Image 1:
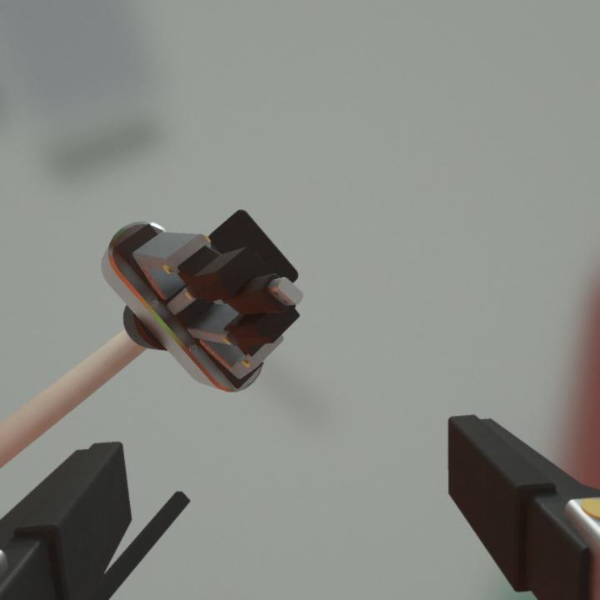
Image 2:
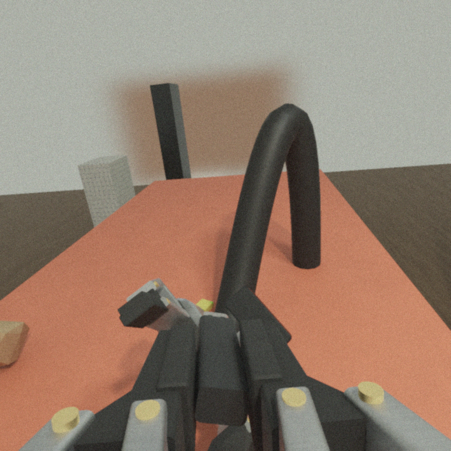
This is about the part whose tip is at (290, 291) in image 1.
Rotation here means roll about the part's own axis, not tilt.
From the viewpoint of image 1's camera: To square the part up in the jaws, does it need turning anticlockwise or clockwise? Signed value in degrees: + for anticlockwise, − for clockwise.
-13
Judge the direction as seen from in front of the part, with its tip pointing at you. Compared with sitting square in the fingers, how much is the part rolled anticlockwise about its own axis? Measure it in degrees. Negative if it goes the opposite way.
13
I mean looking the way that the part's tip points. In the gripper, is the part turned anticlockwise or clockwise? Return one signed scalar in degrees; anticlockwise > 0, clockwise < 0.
-13
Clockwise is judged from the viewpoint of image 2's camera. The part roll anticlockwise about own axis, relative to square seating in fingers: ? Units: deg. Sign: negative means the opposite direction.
-13
